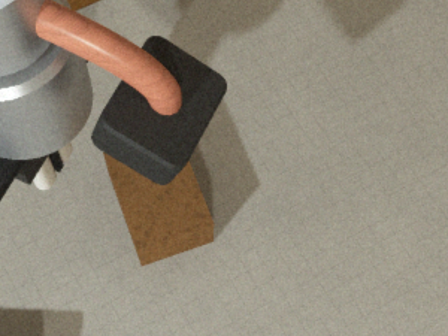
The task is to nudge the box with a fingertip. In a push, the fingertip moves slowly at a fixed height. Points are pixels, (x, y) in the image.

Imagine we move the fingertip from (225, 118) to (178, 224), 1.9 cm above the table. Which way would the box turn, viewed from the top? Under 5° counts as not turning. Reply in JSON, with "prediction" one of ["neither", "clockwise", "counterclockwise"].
{"prediction": "clockwise"}
